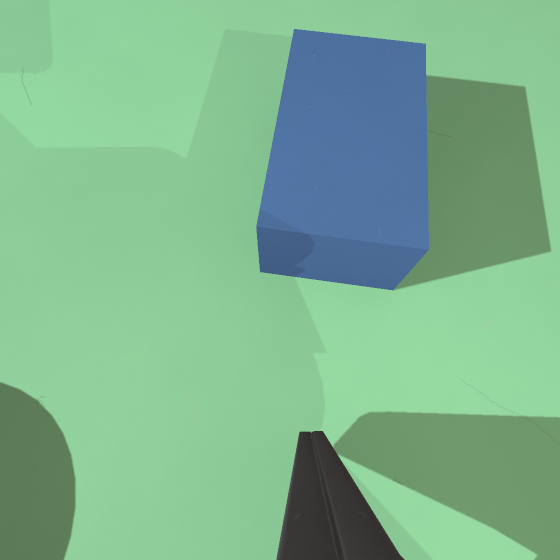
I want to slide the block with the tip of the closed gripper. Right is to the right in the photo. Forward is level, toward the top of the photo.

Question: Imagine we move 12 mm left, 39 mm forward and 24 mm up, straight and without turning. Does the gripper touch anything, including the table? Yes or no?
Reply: No
